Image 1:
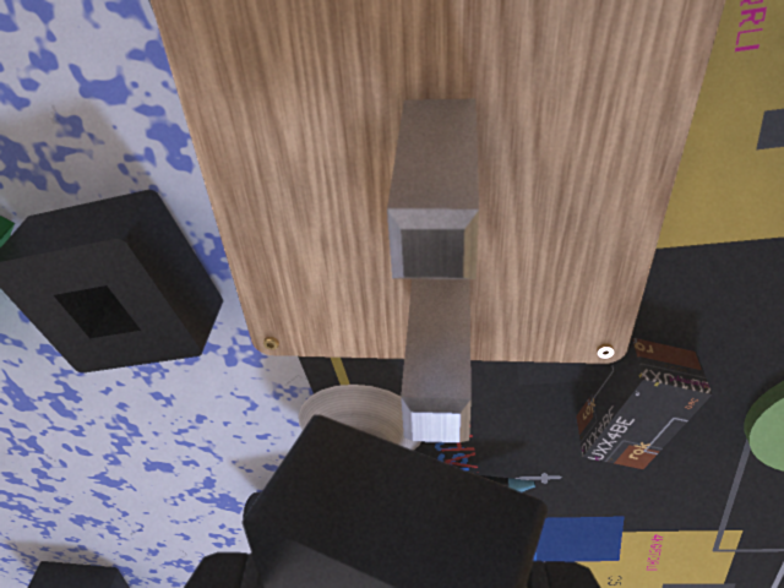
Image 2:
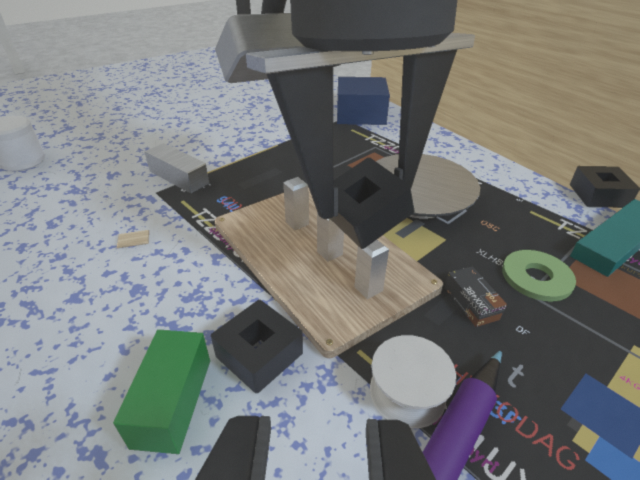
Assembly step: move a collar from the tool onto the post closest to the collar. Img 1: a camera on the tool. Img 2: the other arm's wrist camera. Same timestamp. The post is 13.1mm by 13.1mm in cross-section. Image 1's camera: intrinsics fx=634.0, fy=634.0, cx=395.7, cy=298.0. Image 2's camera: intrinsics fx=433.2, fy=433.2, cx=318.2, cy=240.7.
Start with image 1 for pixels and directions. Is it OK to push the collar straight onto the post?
No. Swing the collar's rear end 19.6° to the right, pivoting on its leading end. Twist it 3.7° anticlockwise, as seen from its rear end. Move the collar 2.1 mm to the right and 4.3 mm further from the camera. Then guide it straight on.
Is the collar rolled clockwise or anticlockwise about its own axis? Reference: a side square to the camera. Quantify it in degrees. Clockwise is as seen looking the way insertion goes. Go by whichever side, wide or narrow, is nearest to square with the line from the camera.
9.8° anticlockwise
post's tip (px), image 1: (435, 427)
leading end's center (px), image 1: (419, 517)
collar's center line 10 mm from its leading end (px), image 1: (394, 573)
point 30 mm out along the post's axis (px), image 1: (429, 585)
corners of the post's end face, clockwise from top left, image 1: (411, 412), (460, 414), (459, 442), (413, 440)
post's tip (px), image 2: (373, 244)
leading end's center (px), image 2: (369, 213)
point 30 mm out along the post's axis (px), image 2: (378, 202)
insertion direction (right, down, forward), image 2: [-0.01, 0.77, 0.64]
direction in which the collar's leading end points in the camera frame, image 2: [0.28, 0.61, 0.74]
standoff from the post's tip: 21.0 mm
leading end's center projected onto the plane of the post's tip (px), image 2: (366, 242)
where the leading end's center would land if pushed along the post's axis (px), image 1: (425, 413)
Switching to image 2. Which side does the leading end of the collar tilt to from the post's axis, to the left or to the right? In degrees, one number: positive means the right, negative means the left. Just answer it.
+14.7
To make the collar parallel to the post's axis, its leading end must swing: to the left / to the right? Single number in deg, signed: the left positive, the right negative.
+14.7
